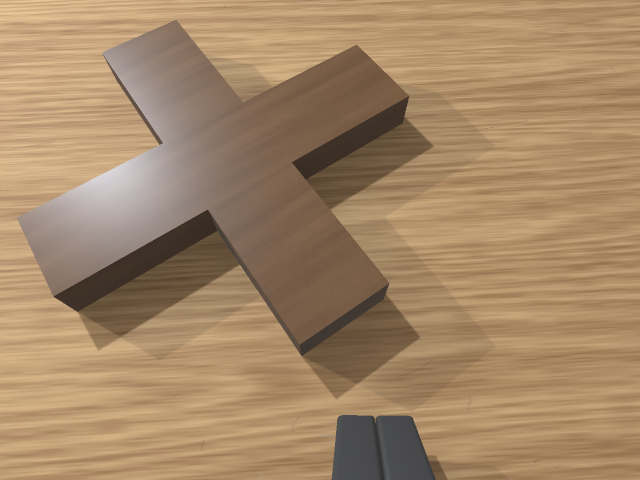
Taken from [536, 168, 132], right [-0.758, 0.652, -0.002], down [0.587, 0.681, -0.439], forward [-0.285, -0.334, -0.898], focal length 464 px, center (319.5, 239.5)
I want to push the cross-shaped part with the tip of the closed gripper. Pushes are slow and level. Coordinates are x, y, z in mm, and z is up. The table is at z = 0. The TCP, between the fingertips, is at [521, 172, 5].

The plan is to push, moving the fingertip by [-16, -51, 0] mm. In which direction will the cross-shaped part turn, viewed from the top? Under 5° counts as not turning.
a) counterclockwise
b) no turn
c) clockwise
b
